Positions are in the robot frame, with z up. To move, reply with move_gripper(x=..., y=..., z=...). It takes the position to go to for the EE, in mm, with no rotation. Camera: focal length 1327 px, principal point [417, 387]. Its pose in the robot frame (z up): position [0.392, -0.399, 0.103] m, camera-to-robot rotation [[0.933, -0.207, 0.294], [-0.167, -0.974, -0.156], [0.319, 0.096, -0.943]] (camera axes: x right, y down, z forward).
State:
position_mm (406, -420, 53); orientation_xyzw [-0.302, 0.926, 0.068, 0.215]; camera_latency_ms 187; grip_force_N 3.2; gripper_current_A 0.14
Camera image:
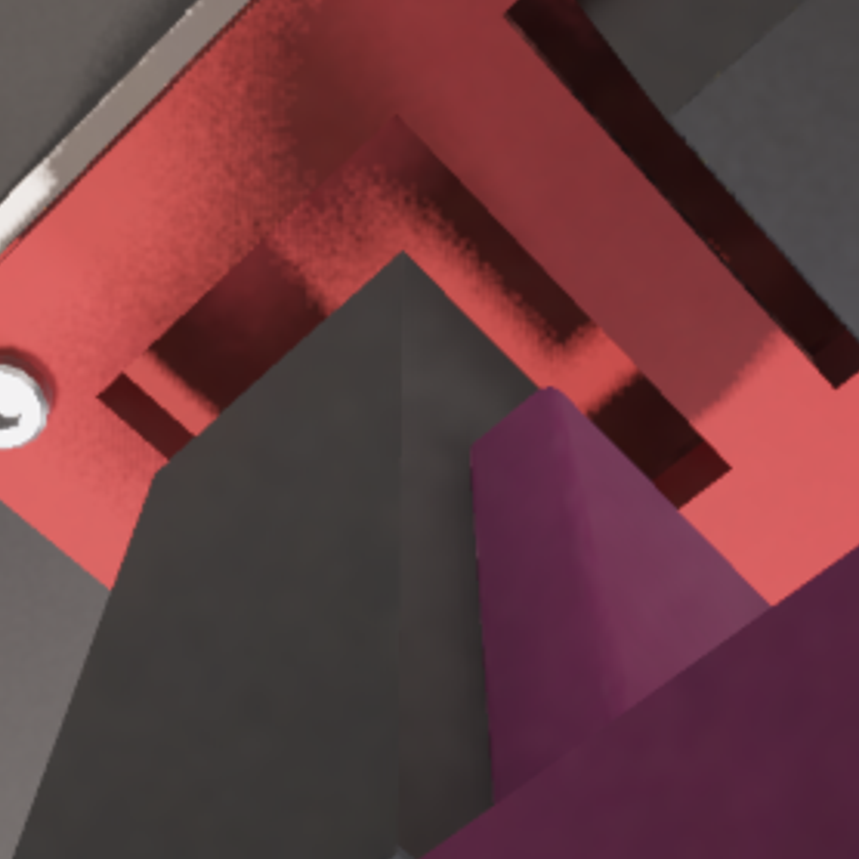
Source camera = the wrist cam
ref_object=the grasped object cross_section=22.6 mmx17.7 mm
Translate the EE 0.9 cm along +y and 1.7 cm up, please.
move_gripper(x=406, y=-411, z=70)

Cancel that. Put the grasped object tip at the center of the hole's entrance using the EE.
move_gripper(x=409, y=-418, z=45)
